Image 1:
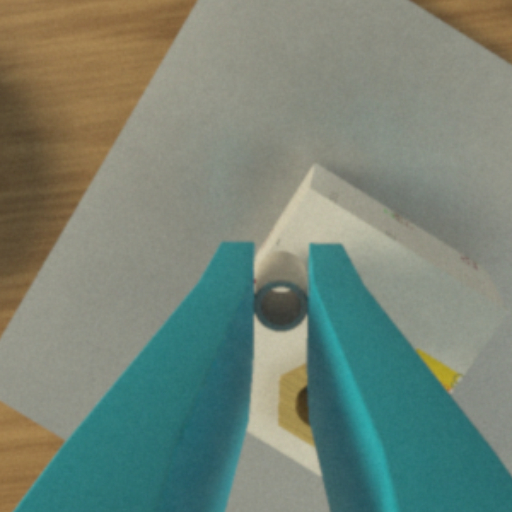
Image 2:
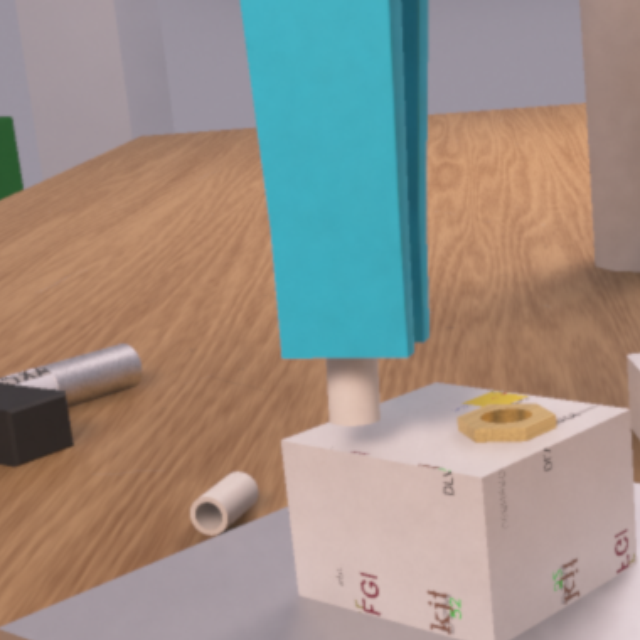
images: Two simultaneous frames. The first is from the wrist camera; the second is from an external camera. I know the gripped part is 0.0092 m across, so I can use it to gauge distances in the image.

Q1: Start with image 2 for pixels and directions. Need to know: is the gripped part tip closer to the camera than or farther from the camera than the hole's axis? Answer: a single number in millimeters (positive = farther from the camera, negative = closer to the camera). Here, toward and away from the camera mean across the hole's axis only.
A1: -2.3

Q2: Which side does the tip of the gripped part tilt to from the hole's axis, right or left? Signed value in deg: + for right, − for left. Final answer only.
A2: -2.4

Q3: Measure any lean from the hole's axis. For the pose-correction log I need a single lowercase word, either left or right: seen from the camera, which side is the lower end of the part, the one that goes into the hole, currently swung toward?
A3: left
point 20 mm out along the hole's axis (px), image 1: [316, 452]
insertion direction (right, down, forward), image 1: [0.08, -0.18, 0.98]
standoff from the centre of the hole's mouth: 2.3 mm
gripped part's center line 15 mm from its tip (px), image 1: [280, 301]
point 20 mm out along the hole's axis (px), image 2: [498, 308]
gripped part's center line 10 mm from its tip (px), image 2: [352, 365]
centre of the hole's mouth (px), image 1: [319, 405]

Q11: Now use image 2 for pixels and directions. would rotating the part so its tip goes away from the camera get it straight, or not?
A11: yes

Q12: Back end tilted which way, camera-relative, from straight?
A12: Away from the camera.
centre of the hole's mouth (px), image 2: [506, 415]
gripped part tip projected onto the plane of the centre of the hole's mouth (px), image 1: [282, 271]
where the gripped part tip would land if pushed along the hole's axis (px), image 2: [356, 432]
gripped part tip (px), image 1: [281, 274]
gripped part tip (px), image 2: [355, 420]
